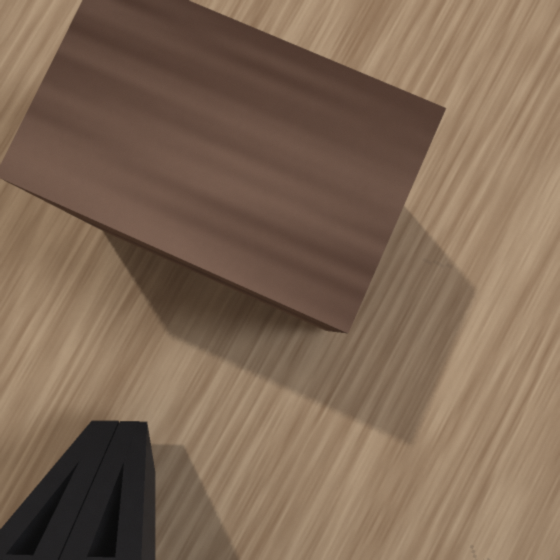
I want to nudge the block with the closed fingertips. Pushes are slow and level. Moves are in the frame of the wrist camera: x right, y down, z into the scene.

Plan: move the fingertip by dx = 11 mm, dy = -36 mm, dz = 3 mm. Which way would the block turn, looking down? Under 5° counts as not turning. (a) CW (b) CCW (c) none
a
